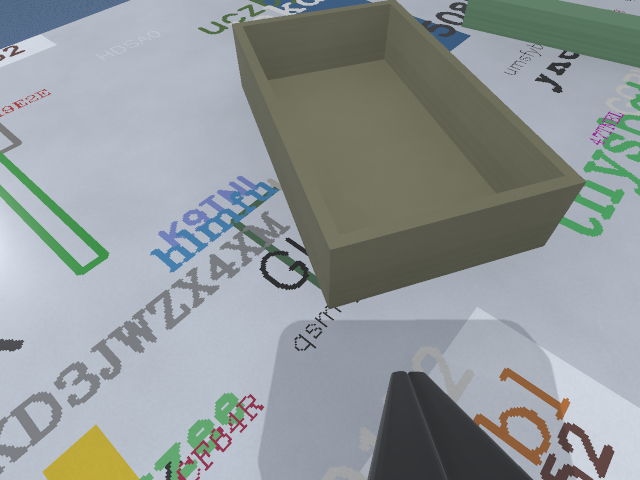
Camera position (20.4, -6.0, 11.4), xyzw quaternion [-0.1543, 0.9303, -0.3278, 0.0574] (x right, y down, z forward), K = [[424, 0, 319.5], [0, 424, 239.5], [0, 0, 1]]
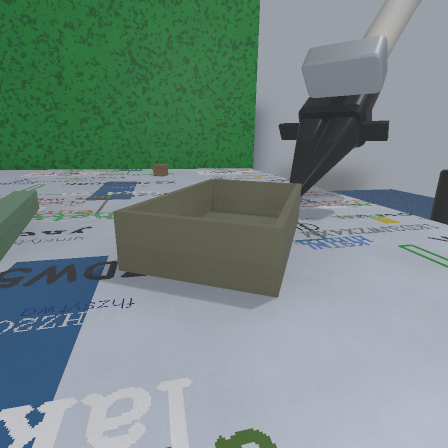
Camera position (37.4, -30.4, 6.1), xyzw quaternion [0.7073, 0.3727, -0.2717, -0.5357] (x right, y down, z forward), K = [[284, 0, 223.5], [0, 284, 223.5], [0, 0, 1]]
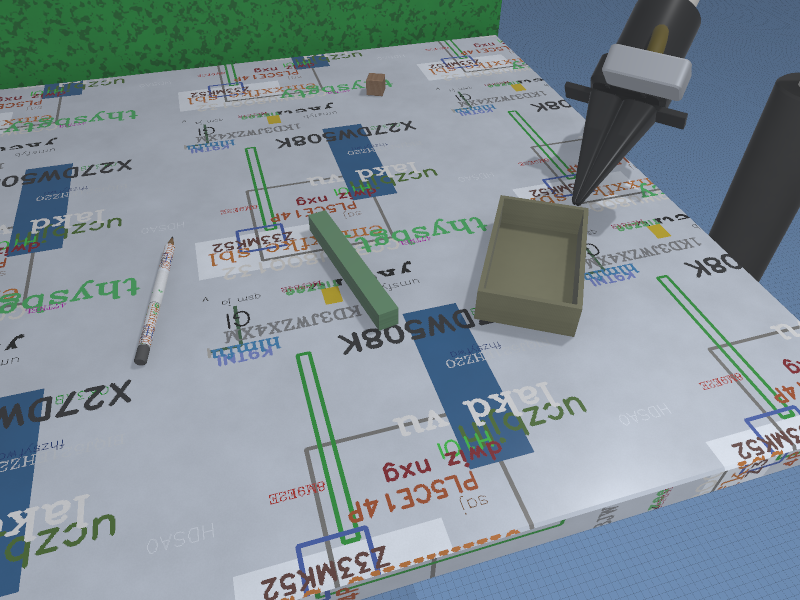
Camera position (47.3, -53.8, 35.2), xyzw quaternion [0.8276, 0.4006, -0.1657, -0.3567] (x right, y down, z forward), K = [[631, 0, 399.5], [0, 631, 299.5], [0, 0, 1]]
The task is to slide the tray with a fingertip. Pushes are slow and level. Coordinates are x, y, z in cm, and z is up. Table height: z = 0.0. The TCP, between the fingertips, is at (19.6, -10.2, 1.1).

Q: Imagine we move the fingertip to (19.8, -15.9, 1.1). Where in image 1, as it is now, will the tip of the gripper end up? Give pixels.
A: (438, 216)

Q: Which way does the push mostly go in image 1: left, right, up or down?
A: up

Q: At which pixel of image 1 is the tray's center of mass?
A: (367, 131)

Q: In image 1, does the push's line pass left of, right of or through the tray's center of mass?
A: Right of it

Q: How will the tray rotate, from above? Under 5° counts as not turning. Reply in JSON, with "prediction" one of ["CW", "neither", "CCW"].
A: {"prediction": "CCW"}

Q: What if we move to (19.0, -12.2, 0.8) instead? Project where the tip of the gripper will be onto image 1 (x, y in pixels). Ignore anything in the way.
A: (442, 326)

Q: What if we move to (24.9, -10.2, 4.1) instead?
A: (185, 253)
